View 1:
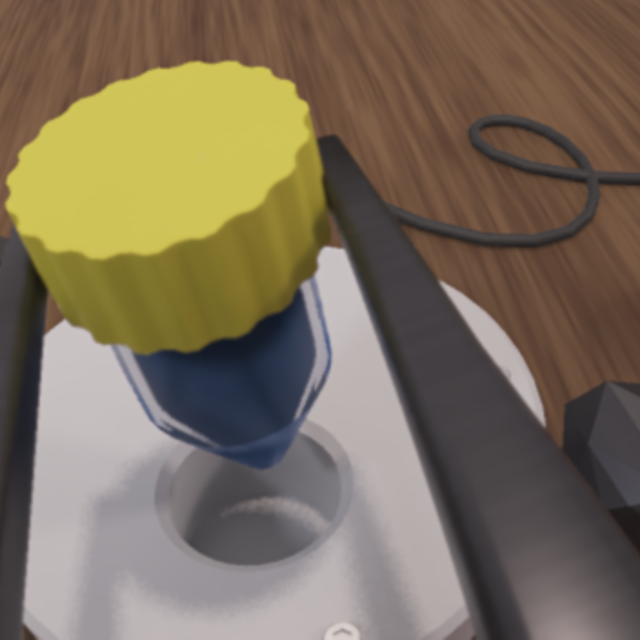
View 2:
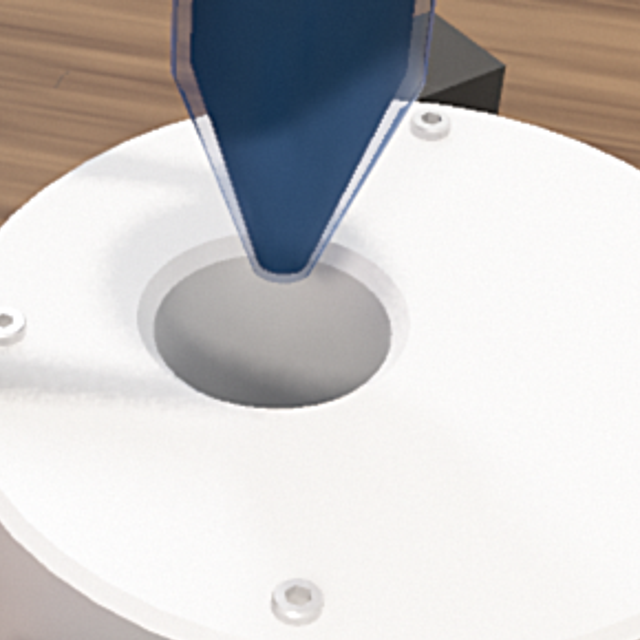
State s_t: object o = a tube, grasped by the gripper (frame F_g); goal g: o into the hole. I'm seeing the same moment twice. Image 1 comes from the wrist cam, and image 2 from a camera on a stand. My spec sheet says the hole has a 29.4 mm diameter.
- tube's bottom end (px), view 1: (264, 451)
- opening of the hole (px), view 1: (253, 486)
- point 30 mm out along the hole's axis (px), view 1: (240, 386)
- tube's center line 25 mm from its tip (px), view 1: (232, 364)
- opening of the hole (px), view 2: (273, 316)
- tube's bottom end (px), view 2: (281, 267)
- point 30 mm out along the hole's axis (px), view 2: (286, 102)
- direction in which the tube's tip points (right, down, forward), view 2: [-0.01, 0.73, 0.68]
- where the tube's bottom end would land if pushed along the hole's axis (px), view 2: (277, 330)
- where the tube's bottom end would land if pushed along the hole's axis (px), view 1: (267, 479)
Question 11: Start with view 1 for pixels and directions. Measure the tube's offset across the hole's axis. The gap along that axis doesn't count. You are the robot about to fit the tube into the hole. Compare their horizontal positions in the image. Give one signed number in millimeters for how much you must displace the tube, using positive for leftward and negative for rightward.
+2.4 mm
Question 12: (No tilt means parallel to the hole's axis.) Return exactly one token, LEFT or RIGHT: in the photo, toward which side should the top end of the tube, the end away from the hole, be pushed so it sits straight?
RIGHT
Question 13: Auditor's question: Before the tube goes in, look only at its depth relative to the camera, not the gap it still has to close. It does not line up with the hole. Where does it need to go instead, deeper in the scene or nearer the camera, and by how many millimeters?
Nearer the camera, 1.0 mm
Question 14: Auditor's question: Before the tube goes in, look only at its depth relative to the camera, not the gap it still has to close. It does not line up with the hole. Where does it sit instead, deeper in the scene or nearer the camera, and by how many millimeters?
Deeper in the scene, 1.0 mm
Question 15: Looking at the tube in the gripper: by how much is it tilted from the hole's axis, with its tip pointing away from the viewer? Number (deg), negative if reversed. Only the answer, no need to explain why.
+1
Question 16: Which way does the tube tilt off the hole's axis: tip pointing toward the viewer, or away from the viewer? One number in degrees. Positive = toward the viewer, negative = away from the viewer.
-1
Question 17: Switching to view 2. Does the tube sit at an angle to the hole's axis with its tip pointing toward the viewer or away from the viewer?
toward
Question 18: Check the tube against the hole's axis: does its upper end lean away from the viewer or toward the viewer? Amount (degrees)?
away, 7 degrees
